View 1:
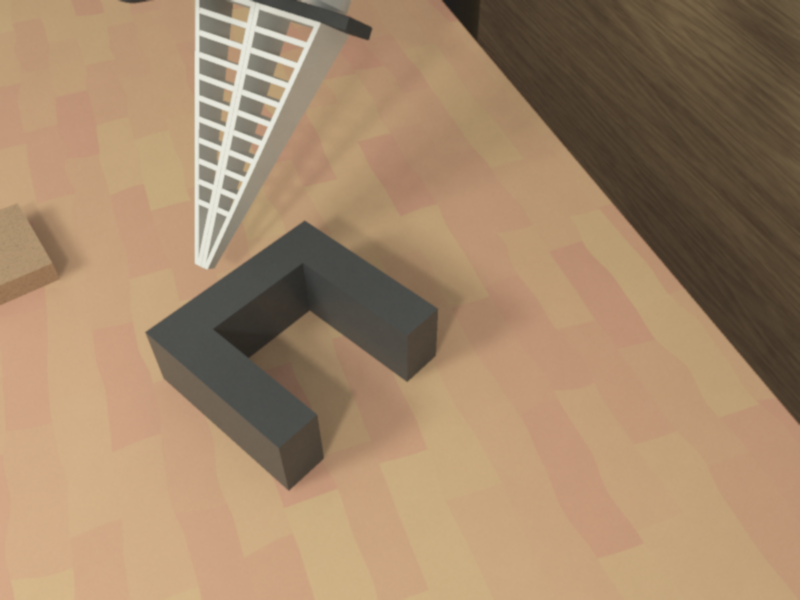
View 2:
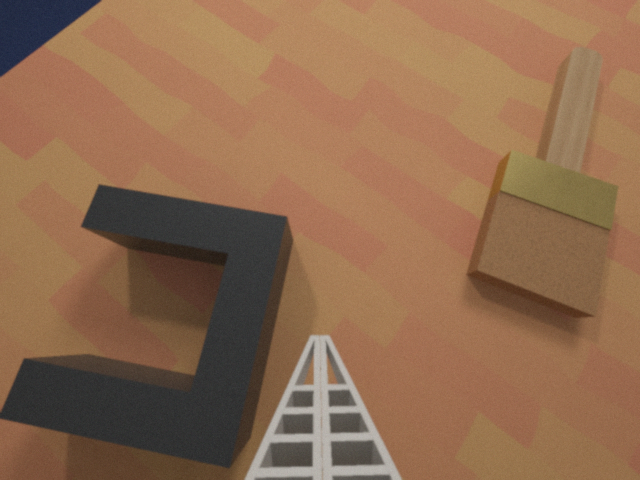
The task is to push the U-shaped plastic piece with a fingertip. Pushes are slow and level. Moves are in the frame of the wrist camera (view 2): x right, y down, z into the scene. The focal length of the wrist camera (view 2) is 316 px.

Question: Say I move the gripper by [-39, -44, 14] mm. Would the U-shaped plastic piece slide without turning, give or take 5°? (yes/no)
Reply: no
